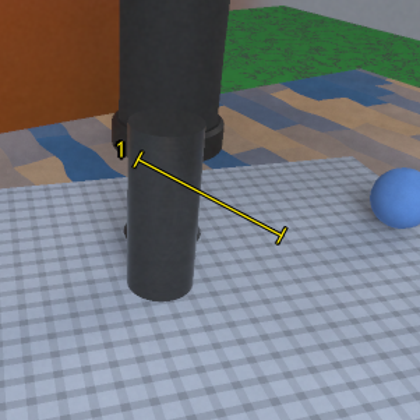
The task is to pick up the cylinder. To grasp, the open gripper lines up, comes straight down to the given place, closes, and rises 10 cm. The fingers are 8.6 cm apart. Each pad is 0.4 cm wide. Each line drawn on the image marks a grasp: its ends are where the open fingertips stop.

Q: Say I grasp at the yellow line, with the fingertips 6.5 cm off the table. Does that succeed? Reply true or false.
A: false
